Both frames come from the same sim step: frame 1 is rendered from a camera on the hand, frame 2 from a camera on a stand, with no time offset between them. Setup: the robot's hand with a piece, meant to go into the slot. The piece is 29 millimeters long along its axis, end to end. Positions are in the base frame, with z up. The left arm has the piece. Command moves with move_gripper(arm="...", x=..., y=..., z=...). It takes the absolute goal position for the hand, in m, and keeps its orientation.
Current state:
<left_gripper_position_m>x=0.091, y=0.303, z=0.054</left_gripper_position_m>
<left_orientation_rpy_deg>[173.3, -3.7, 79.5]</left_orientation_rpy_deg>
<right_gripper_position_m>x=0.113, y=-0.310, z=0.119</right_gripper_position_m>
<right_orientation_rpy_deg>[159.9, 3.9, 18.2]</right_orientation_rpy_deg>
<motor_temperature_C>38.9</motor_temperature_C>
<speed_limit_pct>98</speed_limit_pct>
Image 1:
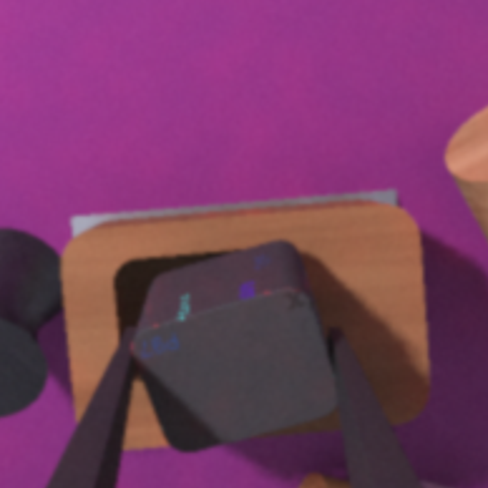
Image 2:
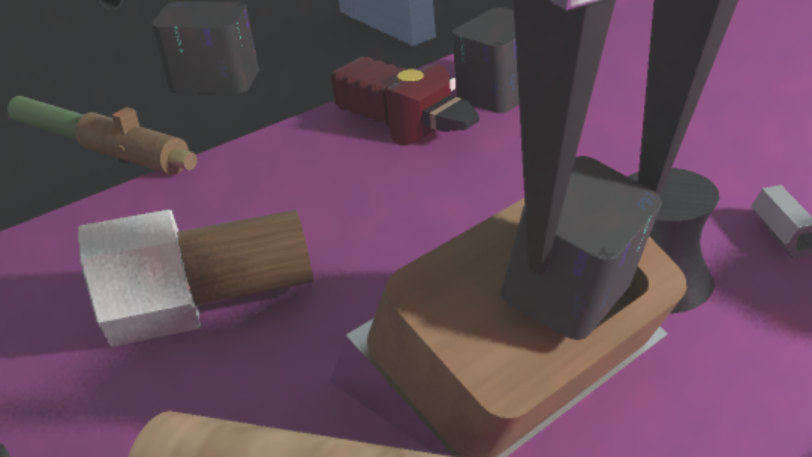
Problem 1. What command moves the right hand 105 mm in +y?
move_gripper(arm="right", x=0.113, y=-0.205, z=0.119)
